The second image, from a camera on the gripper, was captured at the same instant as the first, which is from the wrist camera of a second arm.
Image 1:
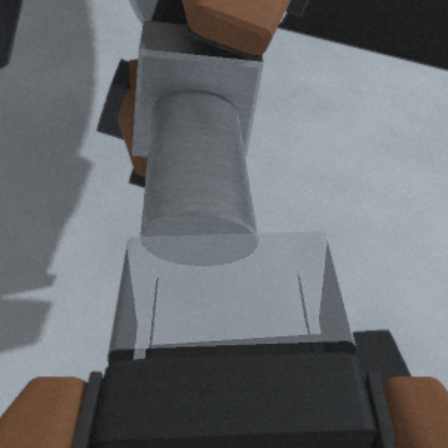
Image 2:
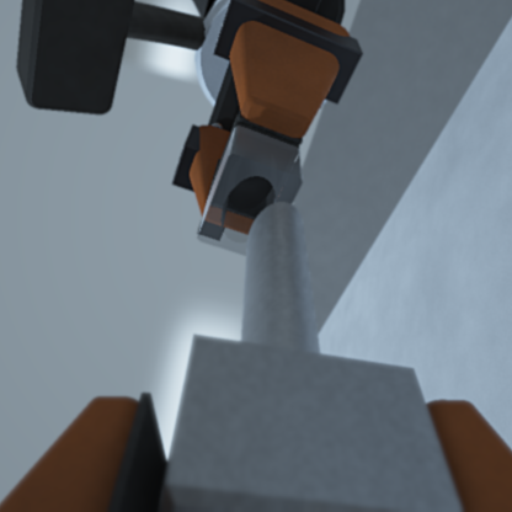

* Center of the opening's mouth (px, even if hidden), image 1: (228, 284)
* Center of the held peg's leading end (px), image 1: (200, 241)
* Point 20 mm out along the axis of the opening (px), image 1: (224, 191)
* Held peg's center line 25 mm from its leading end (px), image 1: (197, 154)
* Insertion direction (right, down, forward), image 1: [0.04, 0.53, -0.85]
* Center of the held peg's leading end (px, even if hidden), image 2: (274, 240)
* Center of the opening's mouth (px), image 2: (248, 210)
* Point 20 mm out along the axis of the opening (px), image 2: (242, 264)
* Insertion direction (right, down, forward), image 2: [0.00, -0.53, 0.85]
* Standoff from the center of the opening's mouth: 14.1 mm
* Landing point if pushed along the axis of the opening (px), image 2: (275, 204)
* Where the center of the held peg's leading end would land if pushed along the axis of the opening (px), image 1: (199, 313)
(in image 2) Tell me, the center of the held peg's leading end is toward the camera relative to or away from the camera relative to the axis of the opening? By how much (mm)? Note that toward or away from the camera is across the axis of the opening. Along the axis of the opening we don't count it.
2.2 mm toward
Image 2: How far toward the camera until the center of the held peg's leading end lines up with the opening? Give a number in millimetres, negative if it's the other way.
-2.2
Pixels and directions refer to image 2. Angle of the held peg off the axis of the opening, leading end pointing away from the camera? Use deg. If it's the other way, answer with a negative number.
+2
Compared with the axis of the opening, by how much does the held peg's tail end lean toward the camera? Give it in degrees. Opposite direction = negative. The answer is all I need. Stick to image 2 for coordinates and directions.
+2
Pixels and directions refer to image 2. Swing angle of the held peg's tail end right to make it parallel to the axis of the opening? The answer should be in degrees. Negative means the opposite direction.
-1
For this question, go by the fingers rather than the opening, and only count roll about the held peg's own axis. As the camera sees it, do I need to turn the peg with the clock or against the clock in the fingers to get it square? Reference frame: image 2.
against
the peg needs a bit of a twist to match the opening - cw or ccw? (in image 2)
cw
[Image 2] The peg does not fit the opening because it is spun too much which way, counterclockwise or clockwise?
counterclockwise
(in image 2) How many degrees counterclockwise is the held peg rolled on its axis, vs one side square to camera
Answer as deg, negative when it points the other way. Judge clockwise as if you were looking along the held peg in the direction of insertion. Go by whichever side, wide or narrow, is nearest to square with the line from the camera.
-15
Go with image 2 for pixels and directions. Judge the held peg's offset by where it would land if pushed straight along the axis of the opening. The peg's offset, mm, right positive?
6.3 mm
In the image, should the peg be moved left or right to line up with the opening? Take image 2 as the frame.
Left
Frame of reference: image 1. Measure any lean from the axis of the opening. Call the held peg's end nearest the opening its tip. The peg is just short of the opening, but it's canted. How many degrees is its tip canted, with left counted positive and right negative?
-2°
